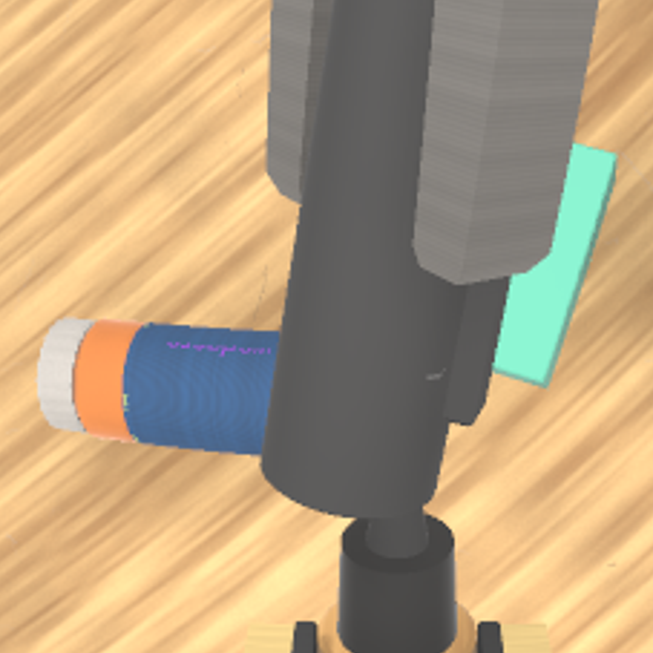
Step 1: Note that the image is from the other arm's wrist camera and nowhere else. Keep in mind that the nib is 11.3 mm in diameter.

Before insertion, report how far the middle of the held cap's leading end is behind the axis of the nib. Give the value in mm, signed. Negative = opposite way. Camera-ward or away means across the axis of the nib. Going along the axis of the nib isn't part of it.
-2
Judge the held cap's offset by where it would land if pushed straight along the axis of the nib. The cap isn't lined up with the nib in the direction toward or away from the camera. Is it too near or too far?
Too near
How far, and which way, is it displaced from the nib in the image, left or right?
4 mm left
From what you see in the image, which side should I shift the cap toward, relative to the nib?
The right
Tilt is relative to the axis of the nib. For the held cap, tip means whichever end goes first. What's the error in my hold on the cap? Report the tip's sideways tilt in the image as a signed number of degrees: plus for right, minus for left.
-9.4°
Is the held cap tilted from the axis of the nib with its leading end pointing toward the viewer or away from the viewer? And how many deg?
5.1° toward
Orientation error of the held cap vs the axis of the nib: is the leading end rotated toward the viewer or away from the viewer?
toward
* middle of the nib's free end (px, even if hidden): [397, 474]
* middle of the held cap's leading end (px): [347, 475]
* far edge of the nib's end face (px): [397, 464]
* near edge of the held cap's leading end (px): [347, 519]
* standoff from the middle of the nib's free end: 1 mm
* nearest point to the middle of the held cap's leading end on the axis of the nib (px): [397, 461]
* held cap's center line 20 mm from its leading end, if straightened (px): [344, 268]
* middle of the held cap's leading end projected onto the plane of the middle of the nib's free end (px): [348, 489]
